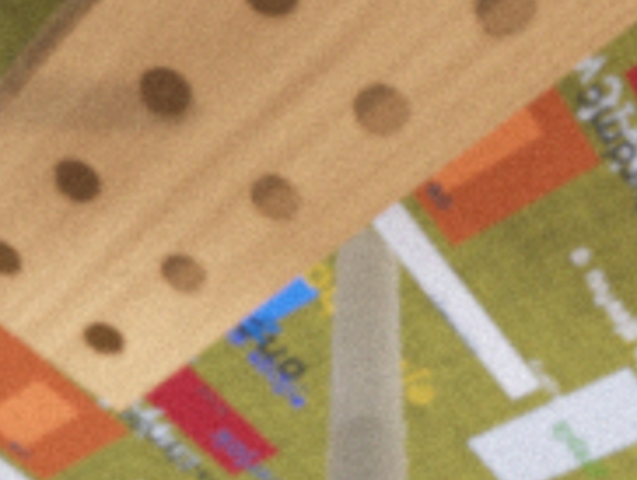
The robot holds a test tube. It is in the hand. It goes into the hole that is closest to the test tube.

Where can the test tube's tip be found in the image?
(366, 234)
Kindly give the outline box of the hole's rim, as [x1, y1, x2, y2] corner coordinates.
[353, 86, 405, 137]
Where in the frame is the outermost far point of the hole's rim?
(375, 136)
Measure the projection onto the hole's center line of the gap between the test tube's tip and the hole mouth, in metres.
0.0418 m
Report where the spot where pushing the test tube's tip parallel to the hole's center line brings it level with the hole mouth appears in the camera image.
(382, 109)
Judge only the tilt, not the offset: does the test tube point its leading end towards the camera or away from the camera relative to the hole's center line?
Away
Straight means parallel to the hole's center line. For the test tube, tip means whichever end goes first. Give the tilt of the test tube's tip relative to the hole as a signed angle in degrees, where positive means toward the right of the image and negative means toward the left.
-4°
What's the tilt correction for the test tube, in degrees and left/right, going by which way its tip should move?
4° right
